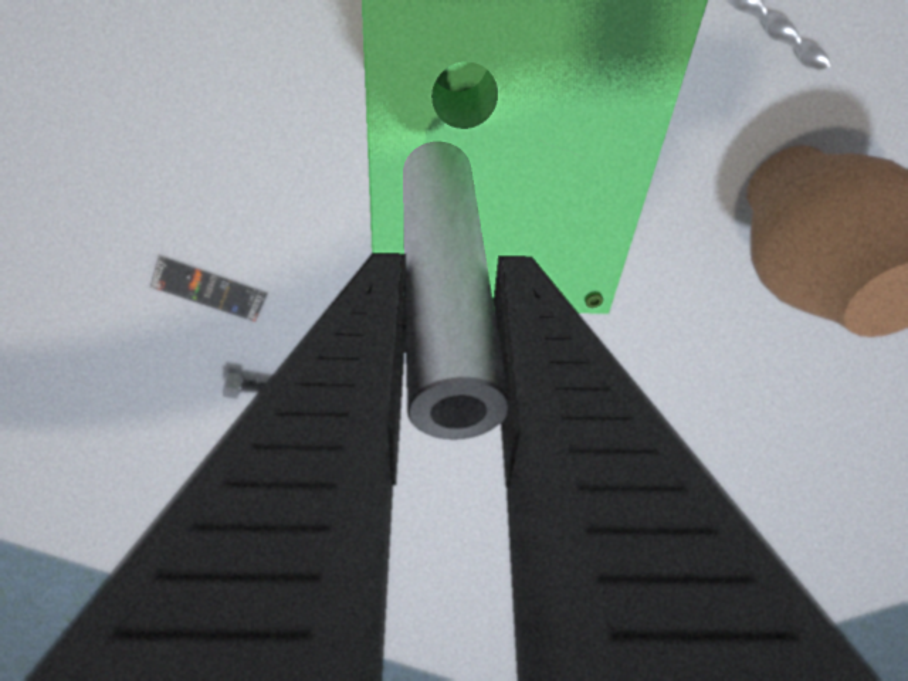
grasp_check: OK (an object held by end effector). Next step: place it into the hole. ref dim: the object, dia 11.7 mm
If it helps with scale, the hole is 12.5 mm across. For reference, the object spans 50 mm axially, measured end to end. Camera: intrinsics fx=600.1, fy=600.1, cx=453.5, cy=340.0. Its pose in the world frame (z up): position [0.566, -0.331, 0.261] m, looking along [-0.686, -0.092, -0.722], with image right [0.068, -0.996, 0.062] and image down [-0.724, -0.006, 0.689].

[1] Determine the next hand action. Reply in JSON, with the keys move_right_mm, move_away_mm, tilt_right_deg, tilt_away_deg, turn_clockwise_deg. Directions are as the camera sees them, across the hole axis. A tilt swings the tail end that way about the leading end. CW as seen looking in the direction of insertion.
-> {"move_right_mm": 6.7, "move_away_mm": -4.8, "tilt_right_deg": 0, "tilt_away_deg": -3, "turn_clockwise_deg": 0}
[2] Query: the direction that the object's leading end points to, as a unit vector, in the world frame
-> [0.05, 0.01, -1.00]
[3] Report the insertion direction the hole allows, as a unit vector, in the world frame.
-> [0.00, 0.00, -1.00]
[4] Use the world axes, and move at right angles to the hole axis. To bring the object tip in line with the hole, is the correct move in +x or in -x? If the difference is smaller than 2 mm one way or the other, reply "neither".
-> +x
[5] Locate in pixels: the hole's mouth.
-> (465, 96)
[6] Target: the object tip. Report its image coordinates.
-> (437, 173)
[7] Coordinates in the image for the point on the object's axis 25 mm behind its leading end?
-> (445, 267)
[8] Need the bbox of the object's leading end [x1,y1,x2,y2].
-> [403, 141, 471, 202]
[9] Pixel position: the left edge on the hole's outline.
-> (432, 101)
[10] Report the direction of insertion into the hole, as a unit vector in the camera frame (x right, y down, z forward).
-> [-0.06, -0.69, 0.72]
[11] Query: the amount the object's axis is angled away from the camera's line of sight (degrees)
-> 31
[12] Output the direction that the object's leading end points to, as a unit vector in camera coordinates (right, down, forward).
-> [-0.07, -0.73, 0.68]
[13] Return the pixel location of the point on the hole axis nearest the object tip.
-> (473, 140)
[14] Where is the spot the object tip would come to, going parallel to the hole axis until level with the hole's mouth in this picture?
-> (433, 126)
